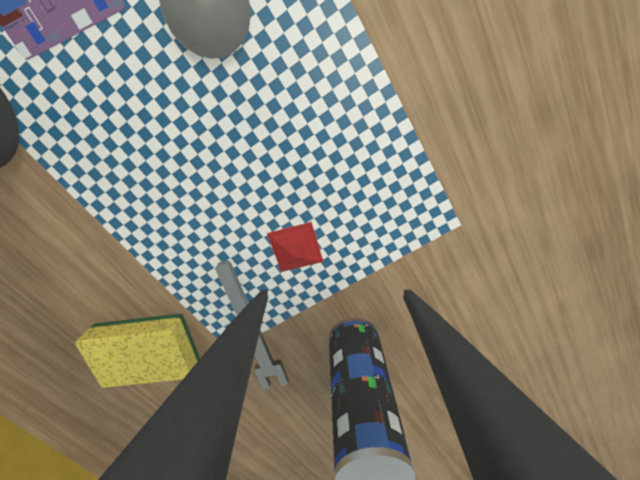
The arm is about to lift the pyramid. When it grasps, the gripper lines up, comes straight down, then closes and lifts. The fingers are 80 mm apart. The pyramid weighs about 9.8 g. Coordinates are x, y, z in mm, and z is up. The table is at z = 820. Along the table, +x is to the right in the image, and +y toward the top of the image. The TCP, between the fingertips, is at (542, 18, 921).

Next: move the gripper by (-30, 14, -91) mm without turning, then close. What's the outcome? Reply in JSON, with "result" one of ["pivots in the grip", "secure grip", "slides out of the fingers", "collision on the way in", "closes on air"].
{"result": "closes on air"}
